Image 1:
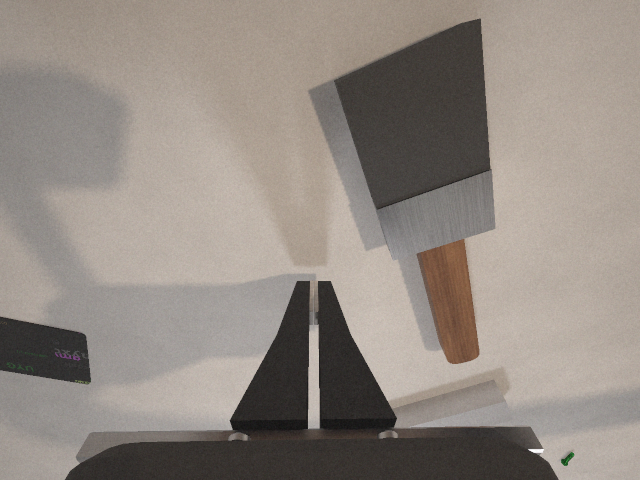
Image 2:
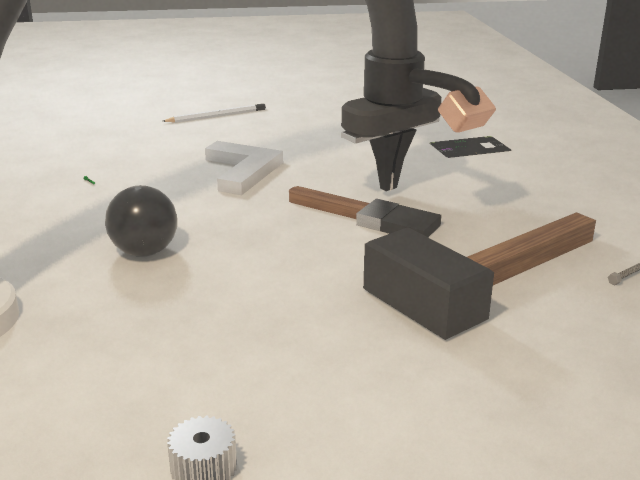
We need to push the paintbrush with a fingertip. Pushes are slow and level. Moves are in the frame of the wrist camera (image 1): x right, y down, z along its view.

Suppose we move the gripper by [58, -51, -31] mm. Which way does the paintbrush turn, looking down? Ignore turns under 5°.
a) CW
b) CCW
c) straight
a

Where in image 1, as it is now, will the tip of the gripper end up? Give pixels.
[473, 161]

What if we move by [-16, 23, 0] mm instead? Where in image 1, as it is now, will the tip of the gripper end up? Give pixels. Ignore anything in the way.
[279, 336]
